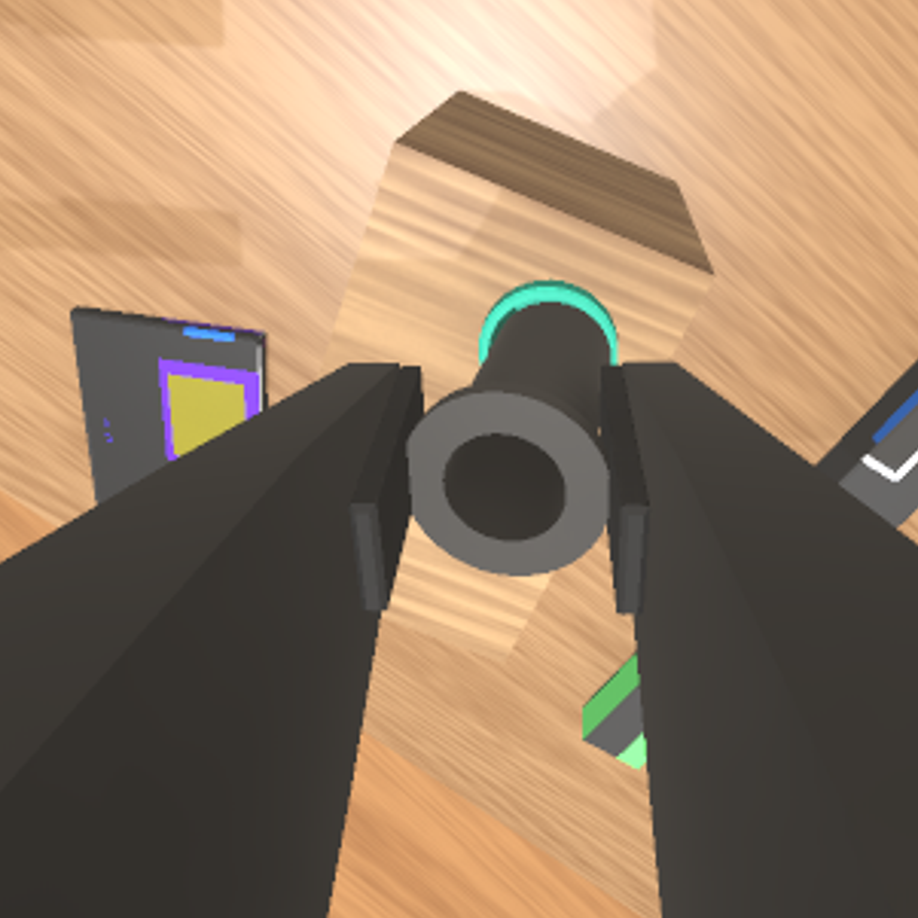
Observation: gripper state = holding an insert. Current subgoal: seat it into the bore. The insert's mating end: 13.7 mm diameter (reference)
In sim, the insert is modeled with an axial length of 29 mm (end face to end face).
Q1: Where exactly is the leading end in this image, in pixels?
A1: [552, 357]

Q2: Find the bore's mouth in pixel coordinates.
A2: [547, 354]

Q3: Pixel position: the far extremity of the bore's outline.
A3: [541, 406]

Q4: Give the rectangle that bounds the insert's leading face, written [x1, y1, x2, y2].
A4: [495, 301, 611, 409]

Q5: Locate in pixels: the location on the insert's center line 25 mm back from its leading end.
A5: [512, 466]

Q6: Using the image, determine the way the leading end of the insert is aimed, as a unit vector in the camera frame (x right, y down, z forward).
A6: [0.21, -0.43, 0.88]

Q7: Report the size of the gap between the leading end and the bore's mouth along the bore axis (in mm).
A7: 2.8 mm

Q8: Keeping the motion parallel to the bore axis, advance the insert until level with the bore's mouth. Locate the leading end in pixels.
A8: [553, 347]
